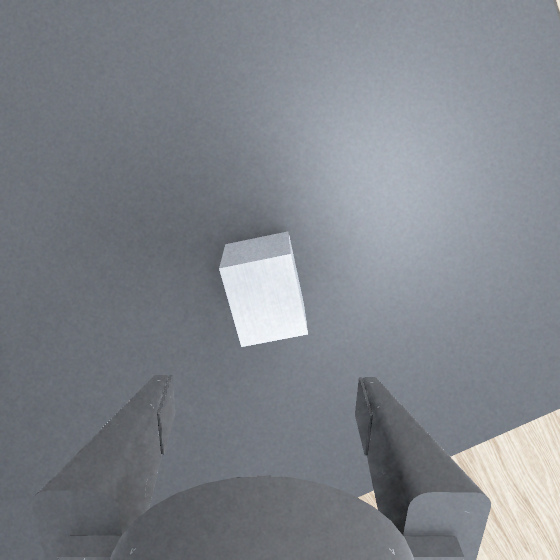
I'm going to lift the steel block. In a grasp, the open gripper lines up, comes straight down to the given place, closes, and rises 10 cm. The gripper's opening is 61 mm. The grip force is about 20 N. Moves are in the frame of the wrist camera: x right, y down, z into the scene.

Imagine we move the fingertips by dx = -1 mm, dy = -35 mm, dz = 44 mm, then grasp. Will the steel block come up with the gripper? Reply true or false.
true

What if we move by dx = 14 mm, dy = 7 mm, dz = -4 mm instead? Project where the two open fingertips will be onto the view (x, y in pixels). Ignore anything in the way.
(213, 417) and (399, 418)

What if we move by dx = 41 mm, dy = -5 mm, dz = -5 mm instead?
(297, 380) and (483, 382)
